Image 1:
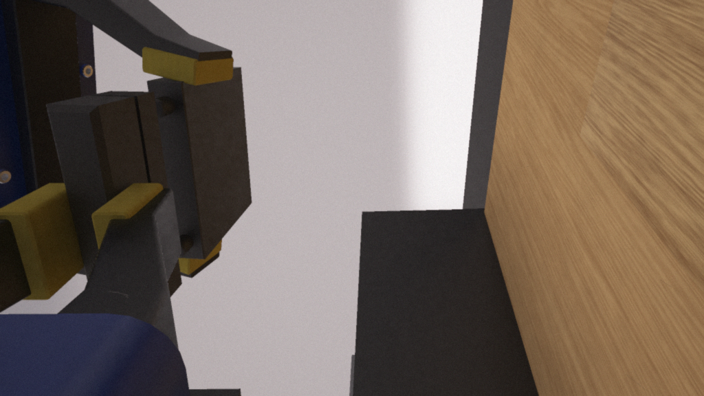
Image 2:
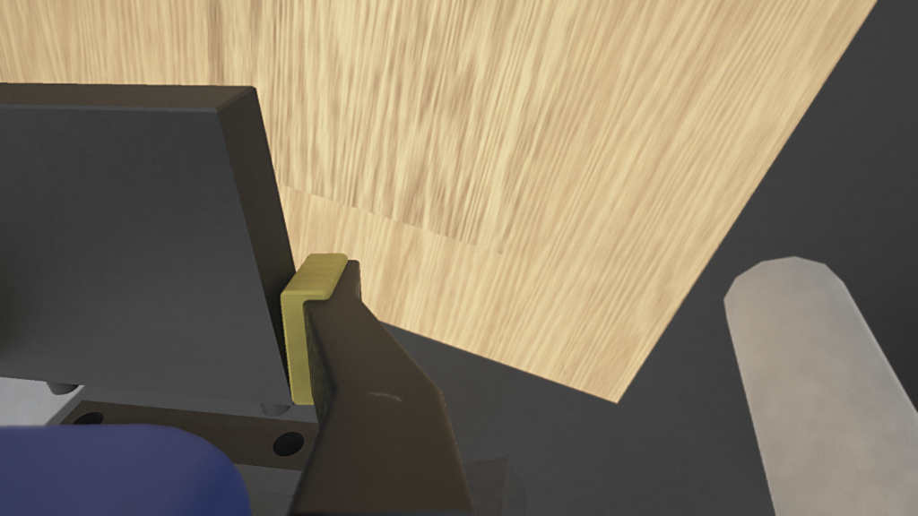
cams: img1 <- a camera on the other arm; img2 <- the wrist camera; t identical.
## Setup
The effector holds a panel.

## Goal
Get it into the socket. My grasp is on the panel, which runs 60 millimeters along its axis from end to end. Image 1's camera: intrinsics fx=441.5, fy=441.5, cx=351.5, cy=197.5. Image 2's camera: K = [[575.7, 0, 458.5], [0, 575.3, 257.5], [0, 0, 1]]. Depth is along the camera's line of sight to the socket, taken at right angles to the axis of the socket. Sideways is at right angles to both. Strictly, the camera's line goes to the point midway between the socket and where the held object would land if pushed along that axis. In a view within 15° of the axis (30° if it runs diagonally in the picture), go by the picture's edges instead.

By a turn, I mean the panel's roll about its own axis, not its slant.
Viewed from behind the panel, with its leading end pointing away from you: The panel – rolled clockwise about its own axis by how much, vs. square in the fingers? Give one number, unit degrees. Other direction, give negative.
+10

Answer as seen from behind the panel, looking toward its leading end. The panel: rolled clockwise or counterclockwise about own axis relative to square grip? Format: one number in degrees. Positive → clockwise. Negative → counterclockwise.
+10
